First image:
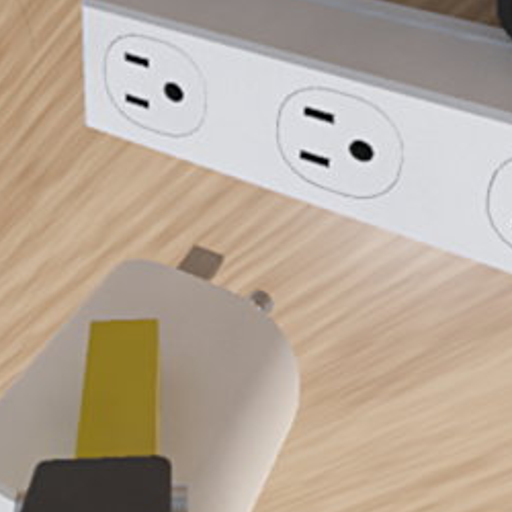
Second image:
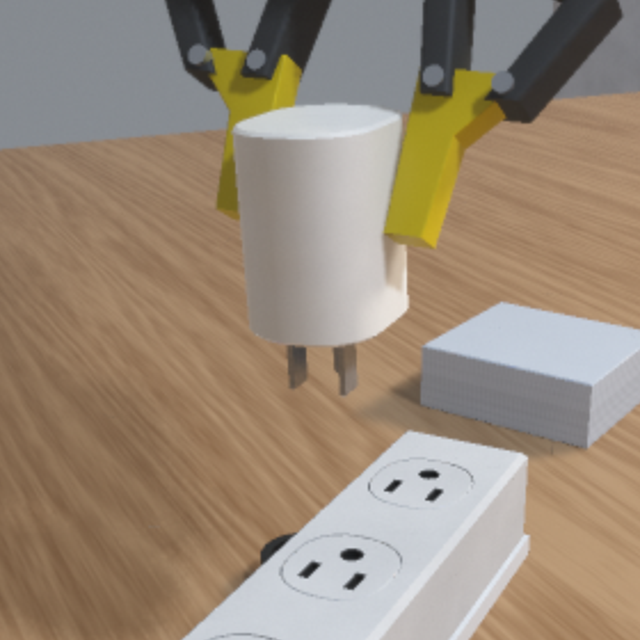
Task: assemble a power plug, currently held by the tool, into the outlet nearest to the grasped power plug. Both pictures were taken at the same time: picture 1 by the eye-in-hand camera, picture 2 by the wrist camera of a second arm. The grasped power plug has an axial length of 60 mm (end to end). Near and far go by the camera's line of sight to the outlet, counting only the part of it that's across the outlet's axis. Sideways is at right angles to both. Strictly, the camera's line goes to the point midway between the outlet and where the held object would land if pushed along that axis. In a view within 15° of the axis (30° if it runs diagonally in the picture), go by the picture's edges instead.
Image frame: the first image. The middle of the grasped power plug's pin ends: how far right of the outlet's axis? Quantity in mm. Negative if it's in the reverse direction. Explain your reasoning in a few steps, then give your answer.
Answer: Tip at (233, 288), outlet at (337, 143)
Gap along the axis ≈ 51.7 mm
Pushed straight in, it lands at (324, 140)
Its miss has a component of 12.2 px left
Scale that way ≈ 4.34 px/mm
Offset = 12.2 / 4.34 = 2.8 mm
Answer: -2.8
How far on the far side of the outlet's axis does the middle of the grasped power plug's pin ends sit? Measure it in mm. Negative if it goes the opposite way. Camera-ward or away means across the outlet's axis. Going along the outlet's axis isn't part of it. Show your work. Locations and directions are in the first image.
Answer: The first image: tip at (233, 288), outlet at (337, 143)
The second image: tip at (333, 380), outlet at (341, 565)
Let g be the gap along the axis, d the offset away from the first image's camera, and s the offset to the right in the first image
s ≈ -2.8 mm
In the first image it looks 33.1 mm out along the axis: 0.62 g + 0.78 d + 0.01 s = 33.1
In the second image it looks 42.6 mm out along the axis: 0.85 g - 0.39 d + 0.35 s = 42.6
Solving: g = 51.8 mm, d = 1.3 mm
Answer: 1.3
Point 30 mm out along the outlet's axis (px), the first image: (291, 221)
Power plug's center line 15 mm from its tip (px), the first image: (196, 344)
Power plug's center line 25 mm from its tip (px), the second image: (327, 276)
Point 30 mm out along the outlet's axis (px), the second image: (339, 459)
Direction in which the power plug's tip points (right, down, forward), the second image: [0.03, 0.91, 0.41]
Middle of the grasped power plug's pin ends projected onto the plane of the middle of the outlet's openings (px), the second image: (336, 571)
